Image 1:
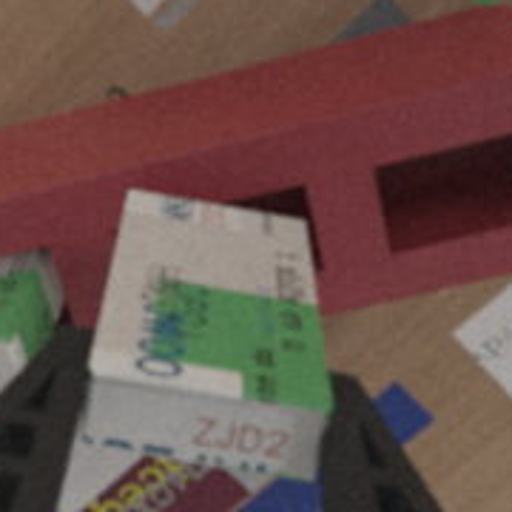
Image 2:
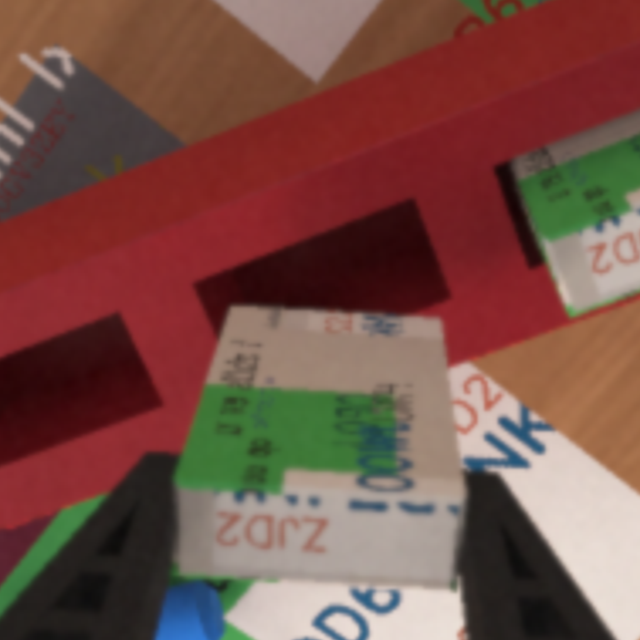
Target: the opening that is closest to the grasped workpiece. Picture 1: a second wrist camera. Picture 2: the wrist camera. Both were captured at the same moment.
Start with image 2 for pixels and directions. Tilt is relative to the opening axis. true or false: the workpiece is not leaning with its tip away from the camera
false
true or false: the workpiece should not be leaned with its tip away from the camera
true
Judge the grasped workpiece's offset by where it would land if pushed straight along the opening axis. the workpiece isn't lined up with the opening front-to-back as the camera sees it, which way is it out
back, away from the camera
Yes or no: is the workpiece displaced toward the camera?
No
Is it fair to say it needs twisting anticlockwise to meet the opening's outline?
Yes
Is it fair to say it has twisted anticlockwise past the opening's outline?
No
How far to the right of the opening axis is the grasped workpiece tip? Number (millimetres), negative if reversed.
1.8
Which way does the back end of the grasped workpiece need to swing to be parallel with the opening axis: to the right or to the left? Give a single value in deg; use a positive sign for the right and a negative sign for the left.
1
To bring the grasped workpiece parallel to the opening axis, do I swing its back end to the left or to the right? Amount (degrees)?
1° right
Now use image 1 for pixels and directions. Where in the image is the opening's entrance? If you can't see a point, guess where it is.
(219, 250)
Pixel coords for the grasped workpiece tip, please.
(211, 234)
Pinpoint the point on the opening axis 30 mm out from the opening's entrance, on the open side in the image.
(214, 326)
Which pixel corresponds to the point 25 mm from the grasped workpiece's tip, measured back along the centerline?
(208, 305)
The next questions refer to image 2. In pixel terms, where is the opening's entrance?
(322, 290)
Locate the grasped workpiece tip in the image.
(333, 347)
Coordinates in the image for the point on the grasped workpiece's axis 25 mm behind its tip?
(327, 417)
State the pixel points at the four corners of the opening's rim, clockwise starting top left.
(191, 283), (414, 196), (452, 298), (235, 379)
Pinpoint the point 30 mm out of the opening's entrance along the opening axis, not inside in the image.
(316, 374)
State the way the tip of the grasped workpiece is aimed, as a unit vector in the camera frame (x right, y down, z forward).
[0.03, -0.41, 0.91]
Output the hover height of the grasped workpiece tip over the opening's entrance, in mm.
7.7
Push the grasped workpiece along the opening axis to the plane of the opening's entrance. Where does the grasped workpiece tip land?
(334, 327)
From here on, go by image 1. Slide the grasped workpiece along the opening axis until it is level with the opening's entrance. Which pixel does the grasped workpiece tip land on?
(212, 218)
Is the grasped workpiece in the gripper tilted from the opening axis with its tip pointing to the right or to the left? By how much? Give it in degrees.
1° left
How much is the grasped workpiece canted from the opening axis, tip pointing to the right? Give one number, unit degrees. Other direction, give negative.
-1
